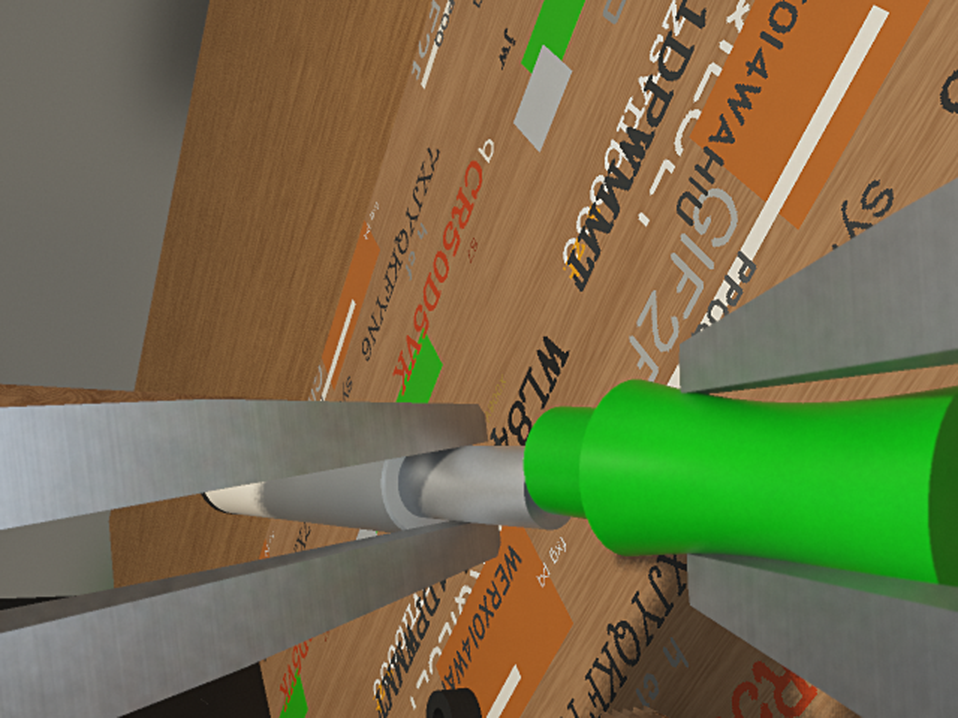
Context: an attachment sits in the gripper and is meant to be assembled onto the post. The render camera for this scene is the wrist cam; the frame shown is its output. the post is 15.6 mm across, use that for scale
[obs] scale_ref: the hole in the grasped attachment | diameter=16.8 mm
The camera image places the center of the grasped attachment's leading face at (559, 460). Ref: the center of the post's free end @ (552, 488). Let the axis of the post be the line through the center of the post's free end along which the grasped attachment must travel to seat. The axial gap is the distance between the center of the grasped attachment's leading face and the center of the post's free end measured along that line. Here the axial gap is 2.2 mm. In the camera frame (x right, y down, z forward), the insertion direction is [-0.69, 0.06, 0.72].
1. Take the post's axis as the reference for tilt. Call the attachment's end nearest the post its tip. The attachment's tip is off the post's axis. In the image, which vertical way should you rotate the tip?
Down

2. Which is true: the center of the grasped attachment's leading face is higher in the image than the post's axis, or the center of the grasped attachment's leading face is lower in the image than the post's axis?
higher

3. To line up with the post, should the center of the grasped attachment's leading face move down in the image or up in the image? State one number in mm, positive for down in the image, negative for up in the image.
5.3

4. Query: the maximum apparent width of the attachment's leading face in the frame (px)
108

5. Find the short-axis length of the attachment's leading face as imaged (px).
71

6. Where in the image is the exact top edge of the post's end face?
(553, 446)

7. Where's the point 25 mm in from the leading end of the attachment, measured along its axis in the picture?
(671, 470)

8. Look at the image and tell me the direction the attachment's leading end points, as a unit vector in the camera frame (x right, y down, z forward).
[-0.69, 0.01, 0.73]

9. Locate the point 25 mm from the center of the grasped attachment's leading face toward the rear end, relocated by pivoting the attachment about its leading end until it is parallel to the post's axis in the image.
(671, 463)

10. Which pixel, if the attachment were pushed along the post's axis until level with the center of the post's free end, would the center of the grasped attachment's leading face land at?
(550, 459)
